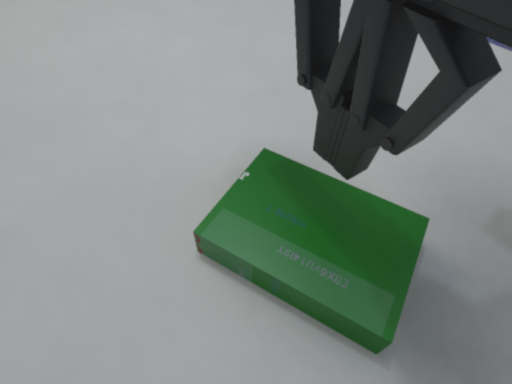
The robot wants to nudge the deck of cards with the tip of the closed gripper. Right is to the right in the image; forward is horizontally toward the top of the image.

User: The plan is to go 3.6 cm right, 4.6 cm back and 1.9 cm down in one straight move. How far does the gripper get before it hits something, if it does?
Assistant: All the way
